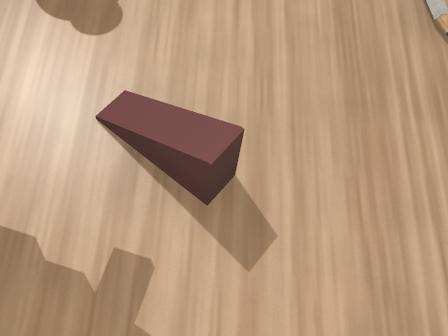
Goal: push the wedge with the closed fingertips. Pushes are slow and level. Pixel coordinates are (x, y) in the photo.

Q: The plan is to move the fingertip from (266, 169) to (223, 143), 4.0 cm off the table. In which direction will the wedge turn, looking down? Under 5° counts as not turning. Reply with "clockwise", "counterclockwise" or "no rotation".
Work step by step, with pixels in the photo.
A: In the photo, it goes mostly left.
The center of mass is at (179, 144). Projected to the push's height, it's at (178, 116).
The push's line passes through the center of mass.
Pushing left, through the center of mass, slides it with almost no turn.
Answer: no rotation
